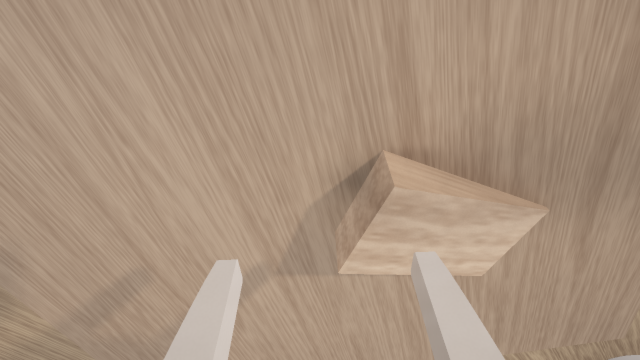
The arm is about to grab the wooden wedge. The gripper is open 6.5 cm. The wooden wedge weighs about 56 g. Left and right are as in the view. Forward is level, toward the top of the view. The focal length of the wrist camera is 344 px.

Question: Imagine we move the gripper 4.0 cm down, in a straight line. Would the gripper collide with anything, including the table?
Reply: Yes.

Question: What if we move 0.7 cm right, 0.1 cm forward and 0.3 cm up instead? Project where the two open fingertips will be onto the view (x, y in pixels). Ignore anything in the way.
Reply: (256, 273) and (432, 266)

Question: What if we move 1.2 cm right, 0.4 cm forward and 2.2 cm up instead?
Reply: (264, 315) and (467, 307)

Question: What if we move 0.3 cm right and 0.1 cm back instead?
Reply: (248, 270) and (418, 263)

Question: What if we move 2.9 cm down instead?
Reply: (251, 217) and (396, 210)

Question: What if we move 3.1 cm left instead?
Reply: (158, 269) and (331, 263)
